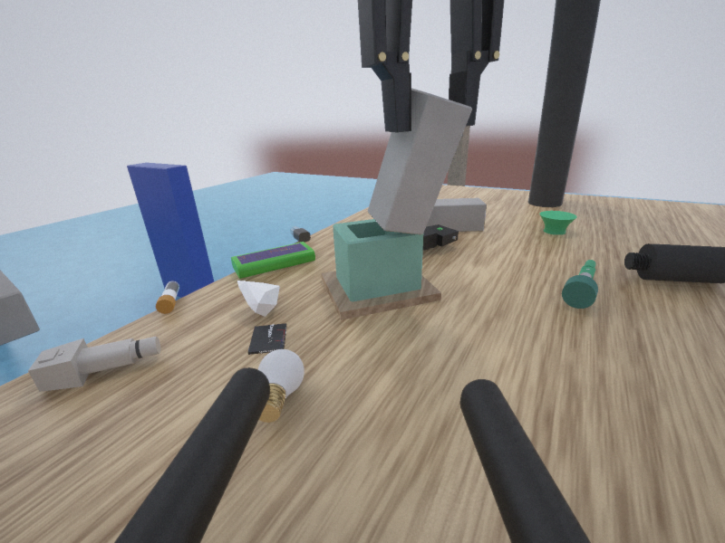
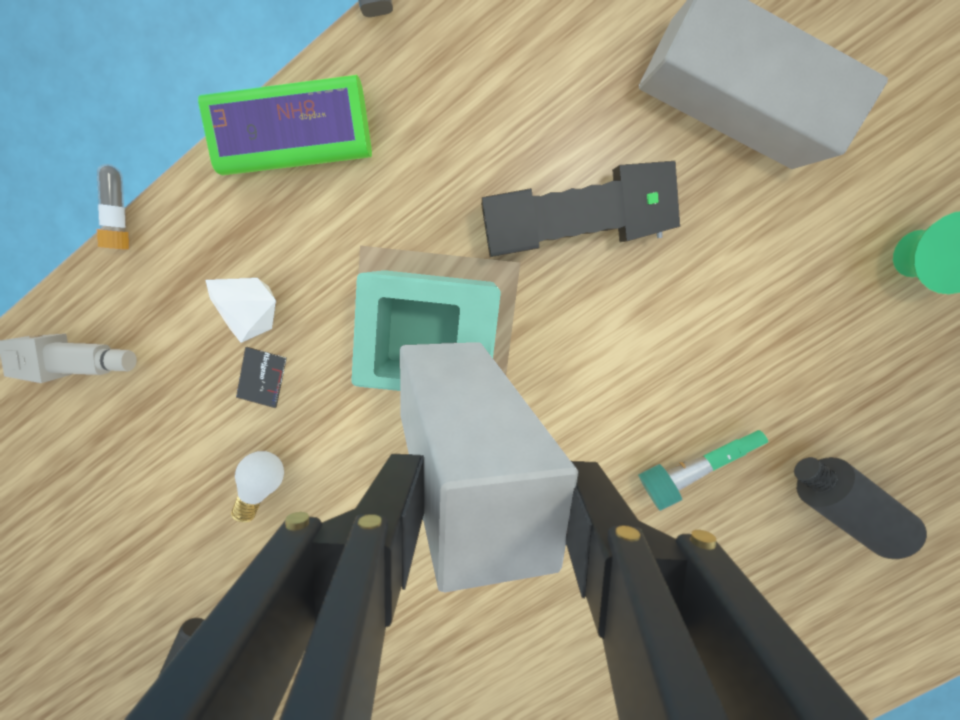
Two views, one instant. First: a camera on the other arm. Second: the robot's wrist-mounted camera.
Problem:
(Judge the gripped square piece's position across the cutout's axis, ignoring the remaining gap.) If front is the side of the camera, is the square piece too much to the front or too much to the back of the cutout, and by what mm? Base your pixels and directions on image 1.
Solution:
Too much to the front, 10 mm.
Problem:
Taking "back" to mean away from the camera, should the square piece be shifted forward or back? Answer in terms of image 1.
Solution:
back
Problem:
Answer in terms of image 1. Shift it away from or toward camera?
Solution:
Away
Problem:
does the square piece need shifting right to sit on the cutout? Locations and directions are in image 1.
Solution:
no
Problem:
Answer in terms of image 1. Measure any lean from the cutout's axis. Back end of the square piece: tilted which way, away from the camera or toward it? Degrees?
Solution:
Toward the camera, 3°
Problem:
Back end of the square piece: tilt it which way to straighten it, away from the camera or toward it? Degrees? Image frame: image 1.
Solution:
Away from the camera, 3°
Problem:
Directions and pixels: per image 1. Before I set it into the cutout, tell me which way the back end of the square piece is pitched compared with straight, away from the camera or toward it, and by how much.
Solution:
Toward the camera by 3°
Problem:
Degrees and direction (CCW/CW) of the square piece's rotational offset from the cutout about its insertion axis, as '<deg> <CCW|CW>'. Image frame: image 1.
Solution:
4 CCW
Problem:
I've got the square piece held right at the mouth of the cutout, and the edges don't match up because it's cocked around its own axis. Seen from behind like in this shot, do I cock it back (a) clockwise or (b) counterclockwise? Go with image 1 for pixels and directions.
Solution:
a
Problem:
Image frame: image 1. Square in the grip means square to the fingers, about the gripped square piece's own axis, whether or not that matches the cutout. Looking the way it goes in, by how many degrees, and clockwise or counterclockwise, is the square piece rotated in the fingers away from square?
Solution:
It's rotated 2° clockwise away from square.
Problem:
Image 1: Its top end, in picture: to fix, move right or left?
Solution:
left
